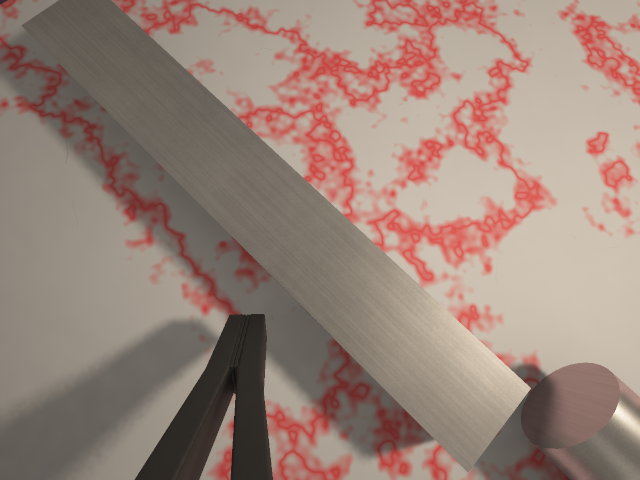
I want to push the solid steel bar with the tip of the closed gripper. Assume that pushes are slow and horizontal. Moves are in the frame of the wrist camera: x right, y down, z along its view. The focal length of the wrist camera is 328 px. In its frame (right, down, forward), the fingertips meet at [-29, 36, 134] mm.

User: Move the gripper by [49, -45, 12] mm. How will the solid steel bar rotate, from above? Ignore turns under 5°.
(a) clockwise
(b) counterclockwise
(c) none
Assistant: b
